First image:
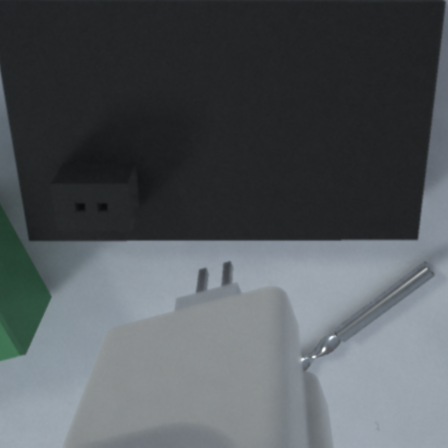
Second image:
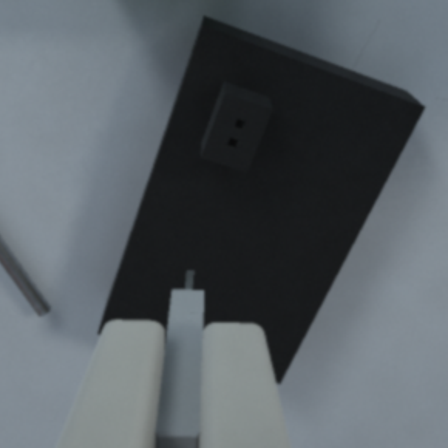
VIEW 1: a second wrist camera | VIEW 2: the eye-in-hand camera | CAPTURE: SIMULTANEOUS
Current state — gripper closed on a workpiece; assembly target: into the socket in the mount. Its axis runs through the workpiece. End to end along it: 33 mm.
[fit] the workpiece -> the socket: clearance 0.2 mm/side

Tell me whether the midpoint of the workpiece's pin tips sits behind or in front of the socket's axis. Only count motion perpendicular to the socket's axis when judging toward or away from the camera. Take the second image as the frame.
Behind
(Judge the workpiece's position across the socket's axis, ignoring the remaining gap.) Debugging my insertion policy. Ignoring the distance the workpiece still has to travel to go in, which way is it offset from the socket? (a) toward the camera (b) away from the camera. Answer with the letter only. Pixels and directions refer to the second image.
b
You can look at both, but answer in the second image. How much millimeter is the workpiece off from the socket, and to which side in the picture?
7 mm to the left
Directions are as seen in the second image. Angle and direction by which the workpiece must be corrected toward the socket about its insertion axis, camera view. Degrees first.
18° clockwise
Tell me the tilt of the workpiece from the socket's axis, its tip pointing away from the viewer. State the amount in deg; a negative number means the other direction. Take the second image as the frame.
0
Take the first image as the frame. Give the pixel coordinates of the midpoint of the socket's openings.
(91, 207)
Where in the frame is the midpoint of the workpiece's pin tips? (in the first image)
(216, 268)
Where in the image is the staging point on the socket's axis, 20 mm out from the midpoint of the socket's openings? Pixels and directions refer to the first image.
(56, 285)
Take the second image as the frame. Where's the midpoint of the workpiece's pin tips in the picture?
(189, 282)
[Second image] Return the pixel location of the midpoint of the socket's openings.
(236, 134)
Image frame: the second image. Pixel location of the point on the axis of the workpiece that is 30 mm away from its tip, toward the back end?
(178, 440)
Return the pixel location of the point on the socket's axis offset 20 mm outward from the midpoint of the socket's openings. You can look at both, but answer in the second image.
(241, 183)
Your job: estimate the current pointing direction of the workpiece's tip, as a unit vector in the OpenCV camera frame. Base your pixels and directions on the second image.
[-0.01, -0.41, 0.91]
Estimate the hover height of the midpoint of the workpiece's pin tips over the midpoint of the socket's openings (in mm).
15 mm
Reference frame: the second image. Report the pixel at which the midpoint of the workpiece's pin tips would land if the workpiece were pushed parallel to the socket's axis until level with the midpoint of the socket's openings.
(193, 233)
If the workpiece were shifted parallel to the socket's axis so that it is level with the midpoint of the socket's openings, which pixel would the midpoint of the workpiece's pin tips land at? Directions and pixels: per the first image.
(221, 210)
